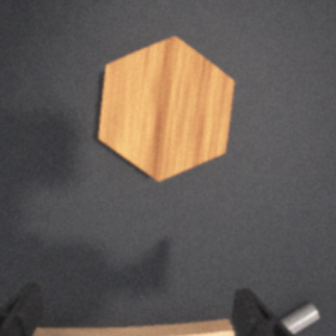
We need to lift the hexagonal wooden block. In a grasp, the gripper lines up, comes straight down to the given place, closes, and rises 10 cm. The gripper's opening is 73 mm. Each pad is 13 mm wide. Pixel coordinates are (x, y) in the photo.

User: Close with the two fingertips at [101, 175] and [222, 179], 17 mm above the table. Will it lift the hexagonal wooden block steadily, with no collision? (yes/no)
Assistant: no
